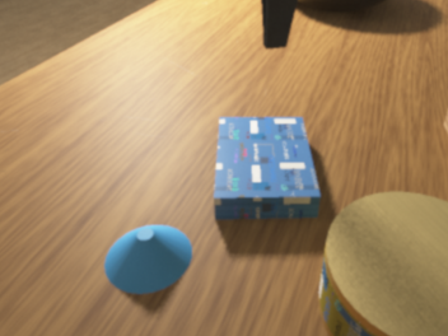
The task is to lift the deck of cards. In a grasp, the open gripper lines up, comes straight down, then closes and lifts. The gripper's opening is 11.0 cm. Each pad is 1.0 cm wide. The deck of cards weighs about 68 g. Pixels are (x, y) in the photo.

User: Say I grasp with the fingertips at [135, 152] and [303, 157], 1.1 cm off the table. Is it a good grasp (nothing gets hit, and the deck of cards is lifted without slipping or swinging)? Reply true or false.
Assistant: false
